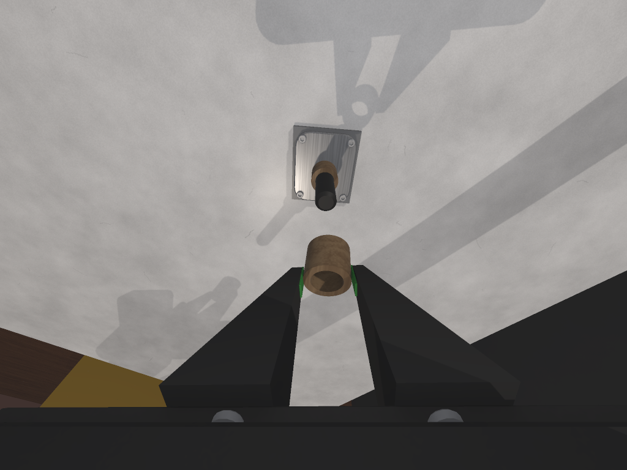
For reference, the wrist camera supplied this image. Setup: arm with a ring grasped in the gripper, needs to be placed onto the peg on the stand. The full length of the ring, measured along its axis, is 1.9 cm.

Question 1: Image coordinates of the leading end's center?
(328, 250)

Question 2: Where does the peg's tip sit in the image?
(325, 202)

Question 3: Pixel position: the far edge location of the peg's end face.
(326, 209)

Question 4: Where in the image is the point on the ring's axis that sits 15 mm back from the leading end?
(327, 274)

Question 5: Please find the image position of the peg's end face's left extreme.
(318, 203)

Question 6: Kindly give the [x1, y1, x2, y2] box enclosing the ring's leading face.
[307, 234, 349, 265]

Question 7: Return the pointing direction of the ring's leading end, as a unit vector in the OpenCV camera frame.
[0.08, -0.64, 0.76]

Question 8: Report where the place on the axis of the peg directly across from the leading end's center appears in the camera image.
(328, 240)

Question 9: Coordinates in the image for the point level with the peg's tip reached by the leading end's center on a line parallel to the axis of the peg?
(326, 211)

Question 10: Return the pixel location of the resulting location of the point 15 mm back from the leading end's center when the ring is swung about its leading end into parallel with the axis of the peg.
(329, 272)

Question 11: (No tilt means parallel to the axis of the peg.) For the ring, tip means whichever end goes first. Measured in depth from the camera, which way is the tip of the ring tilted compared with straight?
Toward the camera

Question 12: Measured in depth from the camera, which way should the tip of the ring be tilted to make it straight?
Away from the camera

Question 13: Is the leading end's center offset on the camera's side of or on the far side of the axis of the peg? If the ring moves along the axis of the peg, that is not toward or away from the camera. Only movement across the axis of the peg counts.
Far side

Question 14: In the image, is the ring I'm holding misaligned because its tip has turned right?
Yes
